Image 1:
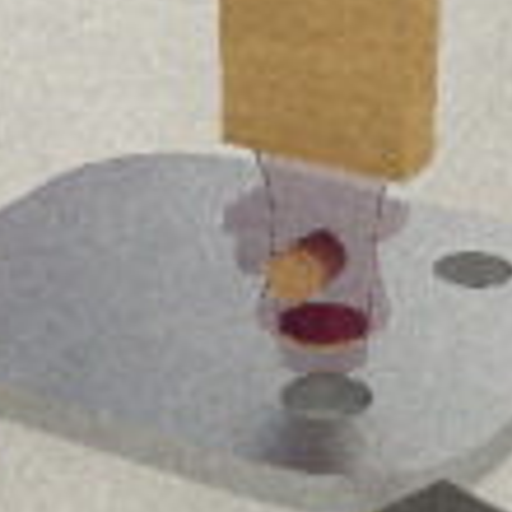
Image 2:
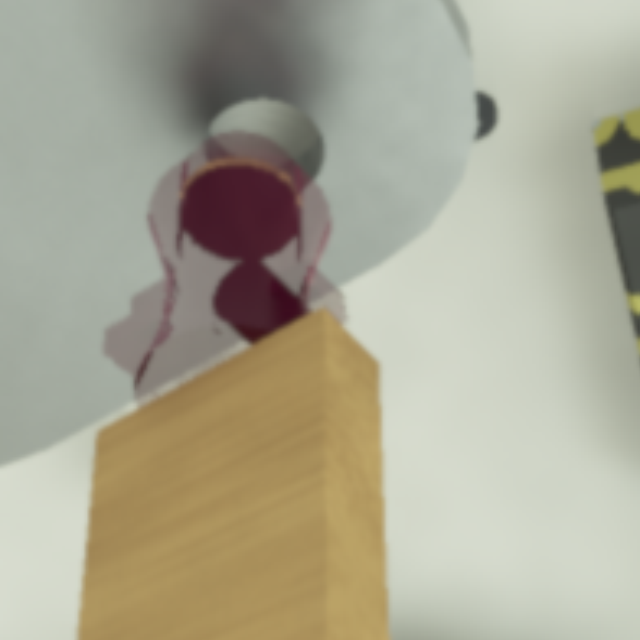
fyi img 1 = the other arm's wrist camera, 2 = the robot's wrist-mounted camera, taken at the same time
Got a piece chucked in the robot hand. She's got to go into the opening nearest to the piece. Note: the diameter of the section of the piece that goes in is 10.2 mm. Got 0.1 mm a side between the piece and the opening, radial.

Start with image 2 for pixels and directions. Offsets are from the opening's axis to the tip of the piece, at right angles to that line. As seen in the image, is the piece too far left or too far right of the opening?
Too far left
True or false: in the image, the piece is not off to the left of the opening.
False
